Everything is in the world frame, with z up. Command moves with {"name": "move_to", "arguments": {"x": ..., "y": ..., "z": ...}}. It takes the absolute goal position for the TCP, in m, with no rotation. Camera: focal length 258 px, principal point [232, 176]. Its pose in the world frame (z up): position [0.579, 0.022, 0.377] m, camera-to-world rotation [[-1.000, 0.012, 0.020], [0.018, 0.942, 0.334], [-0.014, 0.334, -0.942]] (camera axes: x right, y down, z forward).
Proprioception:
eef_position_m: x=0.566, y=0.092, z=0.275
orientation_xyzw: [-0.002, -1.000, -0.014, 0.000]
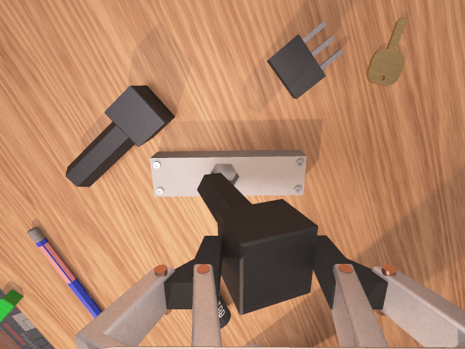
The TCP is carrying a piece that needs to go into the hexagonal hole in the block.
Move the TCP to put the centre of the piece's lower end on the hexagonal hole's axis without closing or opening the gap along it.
{"name": "move_to", "arguments": {"x": 0.559, "y": 0.094, "z": 0.275}}
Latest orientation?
[-0.002, -1.000, -0.014, 0.000]
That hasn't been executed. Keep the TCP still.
{"name": "move_to", "arguments": {"x": 0.566, "y": 0.092, "z": 0.275}}
